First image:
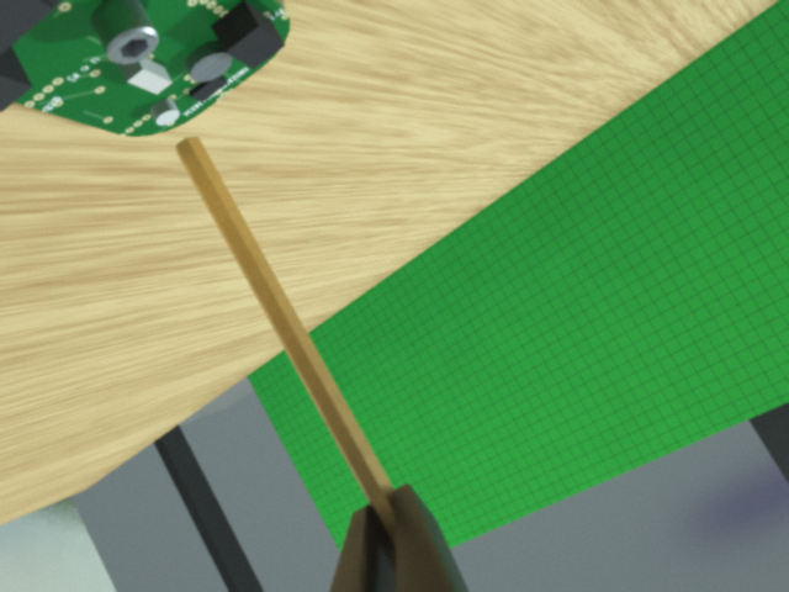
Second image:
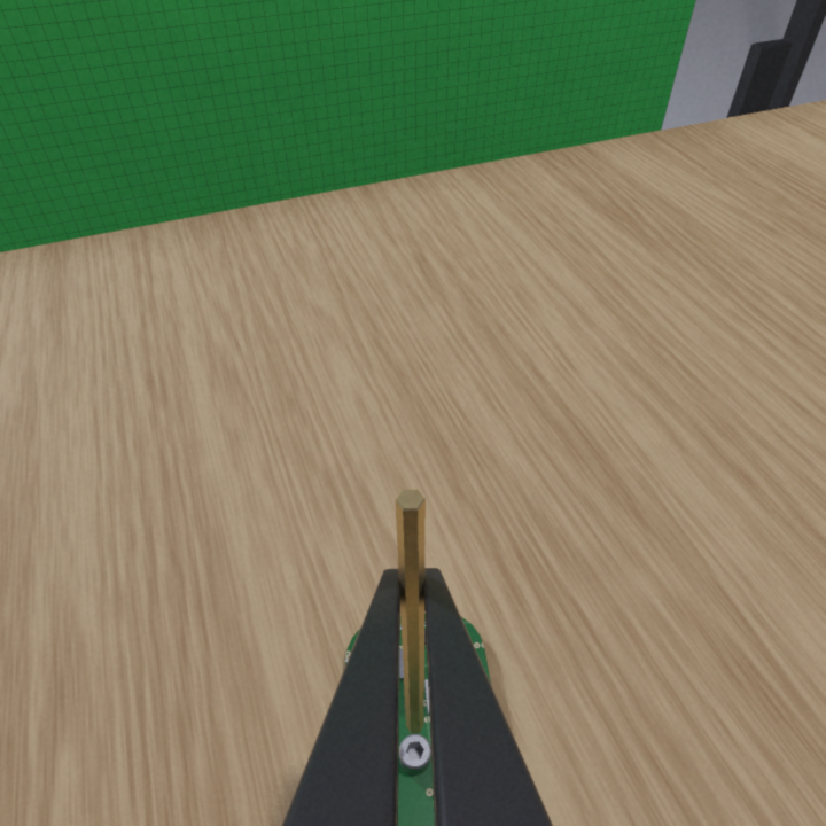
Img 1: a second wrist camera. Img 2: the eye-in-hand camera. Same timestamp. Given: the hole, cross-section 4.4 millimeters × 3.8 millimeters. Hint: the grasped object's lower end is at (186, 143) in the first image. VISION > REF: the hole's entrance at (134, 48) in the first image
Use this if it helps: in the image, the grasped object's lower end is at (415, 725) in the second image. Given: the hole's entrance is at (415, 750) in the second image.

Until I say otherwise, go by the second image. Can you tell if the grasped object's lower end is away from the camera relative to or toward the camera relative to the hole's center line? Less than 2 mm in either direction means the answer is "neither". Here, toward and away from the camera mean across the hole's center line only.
neither
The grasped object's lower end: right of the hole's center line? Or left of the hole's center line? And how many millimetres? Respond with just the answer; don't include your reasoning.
0 mm
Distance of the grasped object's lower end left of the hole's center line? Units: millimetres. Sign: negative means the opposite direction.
0
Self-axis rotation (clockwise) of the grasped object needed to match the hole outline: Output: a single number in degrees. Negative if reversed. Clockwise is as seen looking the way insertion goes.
-5
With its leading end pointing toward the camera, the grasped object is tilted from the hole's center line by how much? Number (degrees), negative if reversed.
+1
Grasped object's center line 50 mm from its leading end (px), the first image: (365, 467)
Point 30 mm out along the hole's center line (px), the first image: (234, 232)
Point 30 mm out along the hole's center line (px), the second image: (414, 703)
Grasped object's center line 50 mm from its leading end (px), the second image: (412, 614)
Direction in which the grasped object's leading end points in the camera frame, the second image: [0.00, 0.71, 0.71]
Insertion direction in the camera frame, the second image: [0.00, 0.69, 0.72]
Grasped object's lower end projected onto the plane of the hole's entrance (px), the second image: (415, 748)
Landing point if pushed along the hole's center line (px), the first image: (136, 49)
